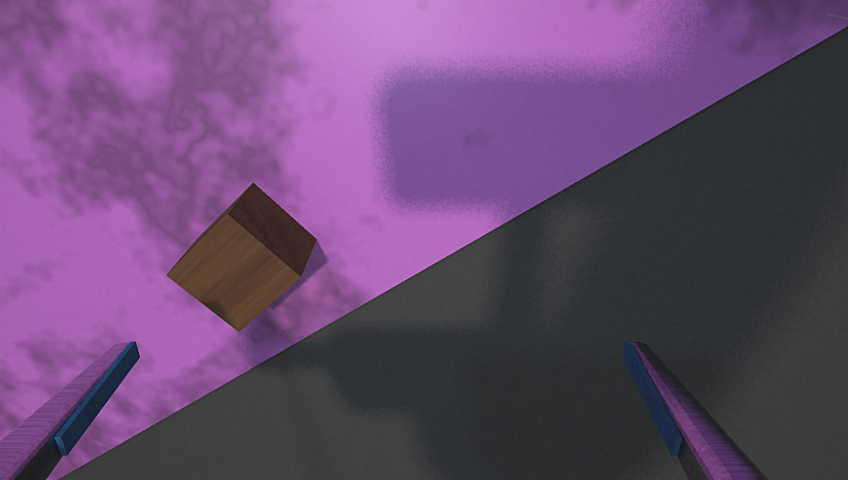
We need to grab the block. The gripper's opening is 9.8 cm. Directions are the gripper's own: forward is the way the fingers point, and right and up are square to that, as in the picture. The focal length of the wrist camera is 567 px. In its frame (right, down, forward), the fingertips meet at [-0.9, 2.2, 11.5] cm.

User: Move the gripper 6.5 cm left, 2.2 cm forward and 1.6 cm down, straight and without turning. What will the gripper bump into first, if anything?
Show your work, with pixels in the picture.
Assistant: Path of the gripper's tip: [379, 348] to [128, 348]
Height above the table: 5.4 cm to 3.2 cm
Nothing is in the way.
Answer: Nothing
